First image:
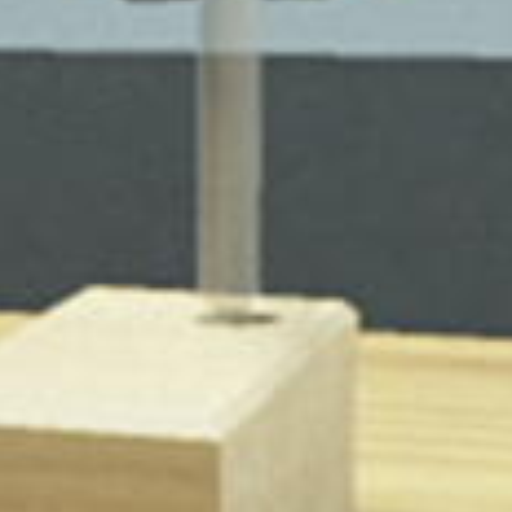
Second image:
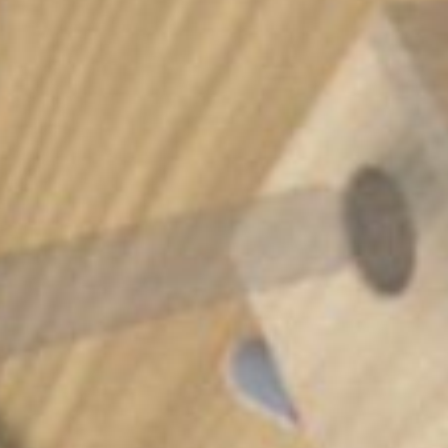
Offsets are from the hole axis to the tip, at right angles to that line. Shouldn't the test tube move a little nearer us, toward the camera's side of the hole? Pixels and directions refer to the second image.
Yes

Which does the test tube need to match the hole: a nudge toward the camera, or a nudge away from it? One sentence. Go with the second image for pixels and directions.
It needs a nudge toward the camera.

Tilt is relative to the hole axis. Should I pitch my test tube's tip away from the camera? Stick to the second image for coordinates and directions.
No.

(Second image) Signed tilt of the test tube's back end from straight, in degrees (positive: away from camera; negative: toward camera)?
-5°

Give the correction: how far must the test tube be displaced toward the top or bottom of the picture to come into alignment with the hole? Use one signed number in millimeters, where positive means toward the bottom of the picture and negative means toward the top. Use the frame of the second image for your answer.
+1 mm

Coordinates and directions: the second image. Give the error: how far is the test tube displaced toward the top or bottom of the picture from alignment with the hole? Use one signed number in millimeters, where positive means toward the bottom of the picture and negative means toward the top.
-1 mm

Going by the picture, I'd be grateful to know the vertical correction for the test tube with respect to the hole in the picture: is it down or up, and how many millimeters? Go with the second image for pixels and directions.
Down, 1 mm

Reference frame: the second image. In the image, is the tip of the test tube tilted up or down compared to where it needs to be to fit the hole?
up

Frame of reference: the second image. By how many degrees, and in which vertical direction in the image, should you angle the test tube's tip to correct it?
4° down

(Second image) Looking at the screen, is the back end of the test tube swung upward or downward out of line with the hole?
downward
